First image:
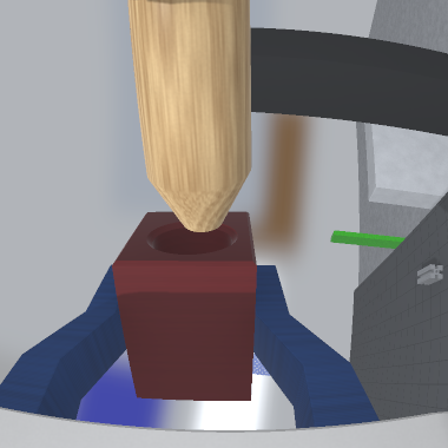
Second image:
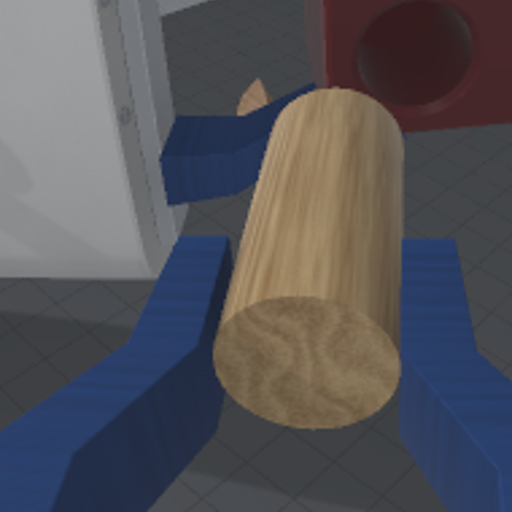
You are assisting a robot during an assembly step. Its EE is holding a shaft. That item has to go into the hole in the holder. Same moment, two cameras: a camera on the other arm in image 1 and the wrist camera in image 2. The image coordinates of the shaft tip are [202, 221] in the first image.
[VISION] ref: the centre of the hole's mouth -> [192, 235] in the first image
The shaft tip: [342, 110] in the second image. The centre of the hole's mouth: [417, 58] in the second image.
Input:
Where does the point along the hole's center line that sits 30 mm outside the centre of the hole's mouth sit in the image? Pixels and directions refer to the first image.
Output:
[189, 152]
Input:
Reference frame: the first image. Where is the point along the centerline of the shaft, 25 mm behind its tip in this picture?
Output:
[197, 140]
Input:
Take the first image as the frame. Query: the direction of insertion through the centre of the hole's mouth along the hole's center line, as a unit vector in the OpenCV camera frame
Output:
[0.00, 0.92, 0.40]
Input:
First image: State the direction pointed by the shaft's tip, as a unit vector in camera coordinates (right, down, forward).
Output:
[0.03, 0.81, 0.58]
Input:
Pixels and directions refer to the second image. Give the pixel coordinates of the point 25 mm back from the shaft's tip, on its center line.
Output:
[333, 167]
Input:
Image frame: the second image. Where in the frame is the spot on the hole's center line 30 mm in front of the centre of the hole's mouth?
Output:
[447, 118]
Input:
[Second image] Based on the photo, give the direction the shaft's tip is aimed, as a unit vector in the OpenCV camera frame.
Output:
[0.02, -0.57, 0.82]
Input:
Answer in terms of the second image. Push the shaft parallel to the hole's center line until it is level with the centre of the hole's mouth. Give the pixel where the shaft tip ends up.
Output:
[335, 86]
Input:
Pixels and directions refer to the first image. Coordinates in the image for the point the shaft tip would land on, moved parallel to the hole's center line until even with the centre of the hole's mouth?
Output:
[204, 260]
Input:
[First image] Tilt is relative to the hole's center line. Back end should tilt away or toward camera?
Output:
away
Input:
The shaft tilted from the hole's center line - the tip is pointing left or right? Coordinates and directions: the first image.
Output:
Right
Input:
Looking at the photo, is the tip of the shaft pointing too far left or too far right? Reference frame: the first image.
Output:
It's pointing too far right.
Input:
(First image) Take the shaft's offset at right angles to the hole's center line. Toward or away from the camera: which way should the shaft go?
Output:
Away from the camera
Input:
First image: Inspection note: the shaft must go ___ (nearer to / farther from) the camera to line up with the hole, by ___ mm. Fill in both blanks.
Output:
Farther from, 20.9 mm
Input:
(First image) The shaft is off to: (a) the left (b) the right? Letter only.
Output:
b
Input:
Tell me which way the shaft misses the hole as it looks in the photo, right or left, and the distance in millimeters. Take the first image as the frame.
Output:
Right, 3.7 millimeters
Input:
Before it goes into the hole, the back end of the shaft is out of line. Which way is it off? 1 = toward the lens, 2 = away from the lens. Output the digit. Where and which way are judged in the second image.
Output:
1
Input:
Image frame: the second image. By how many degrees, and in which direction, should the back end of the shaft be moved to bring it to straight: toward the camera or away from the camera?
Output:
5°, away from the camera
